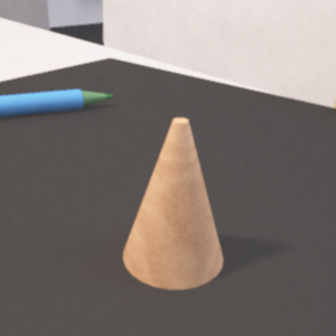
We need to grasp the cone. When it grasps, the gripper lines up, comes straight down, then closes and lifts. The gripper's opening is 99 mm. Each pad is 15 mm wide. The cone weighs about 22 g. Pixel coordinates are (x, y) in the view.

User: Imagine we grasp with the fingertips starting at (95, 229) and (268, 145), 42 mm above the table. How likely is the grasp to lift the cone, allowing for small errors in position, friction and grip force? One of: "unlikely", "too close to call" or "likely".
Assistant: too close to call
